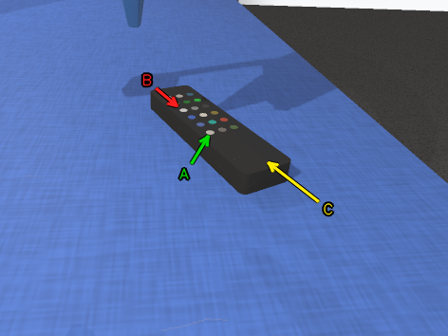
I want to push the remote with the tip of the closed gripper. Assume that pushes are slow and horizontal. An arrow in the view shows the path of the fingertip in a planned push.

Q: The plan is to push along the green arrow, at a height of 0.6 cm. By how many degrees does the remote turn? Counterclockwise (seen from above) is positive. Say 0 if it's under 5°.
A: 10
